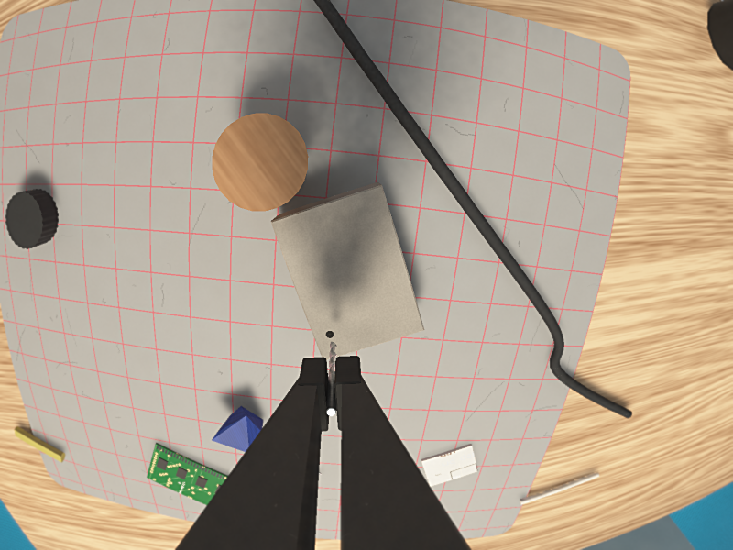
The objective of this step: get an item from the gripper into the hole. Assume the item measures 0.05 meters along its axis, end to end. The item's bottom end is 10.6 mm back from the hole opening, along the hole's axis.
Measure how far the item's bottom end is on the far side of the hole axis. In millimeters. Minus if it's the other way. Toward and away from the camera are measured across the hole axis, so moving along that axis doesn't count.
-0.5

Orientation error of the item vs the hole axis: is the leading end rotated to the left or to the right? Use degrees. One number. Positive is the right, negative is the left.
-1

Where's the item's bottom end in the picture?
(333, 344)

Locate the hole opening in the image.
(329, 334)

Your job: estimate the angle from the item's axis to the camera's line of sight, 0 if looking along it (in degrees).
26

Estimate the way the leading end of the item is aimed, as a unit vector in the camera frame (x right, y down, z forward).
[-0.06, -0.28, 0.96]

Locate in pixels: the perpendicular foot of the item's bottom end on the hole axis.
(329, 344)

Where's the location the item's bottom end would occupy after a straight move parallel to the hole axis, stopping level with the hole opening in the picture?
(334, 333)
